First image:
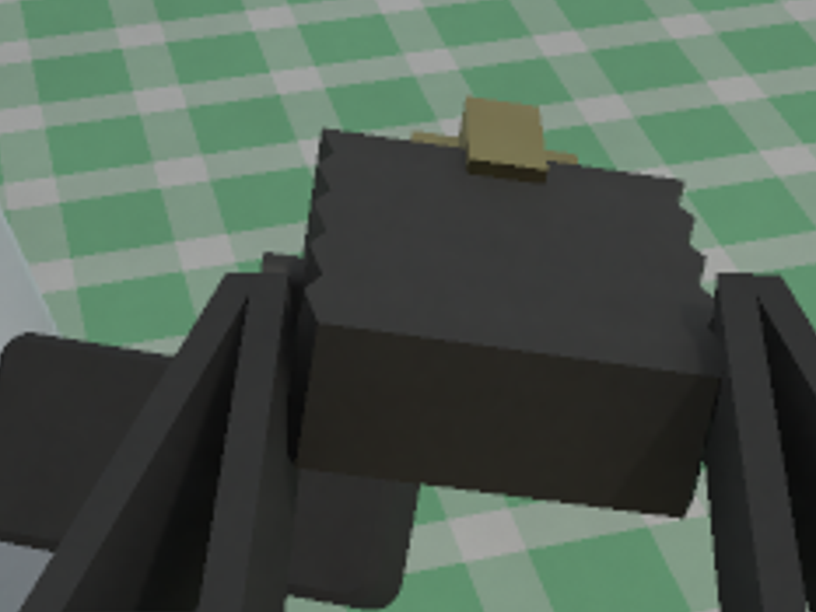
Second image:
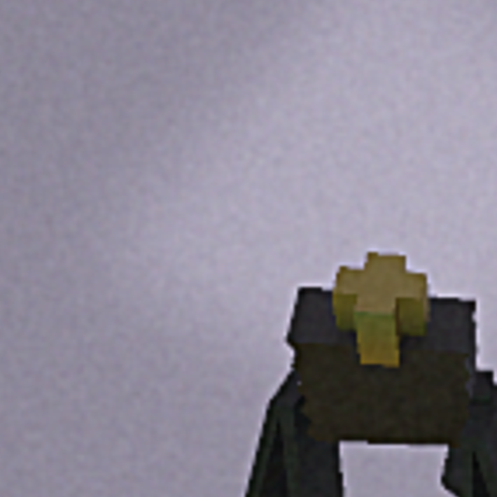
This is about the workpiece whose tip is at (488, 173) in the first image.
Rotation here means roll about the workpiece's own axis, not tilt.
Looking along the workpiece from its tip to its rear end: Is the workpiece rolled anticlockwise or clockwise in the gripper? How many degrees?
10° anticlockwise

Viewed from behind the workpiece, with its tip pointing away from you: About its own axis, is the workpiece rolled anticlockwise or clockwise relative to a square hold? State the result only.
clockwise
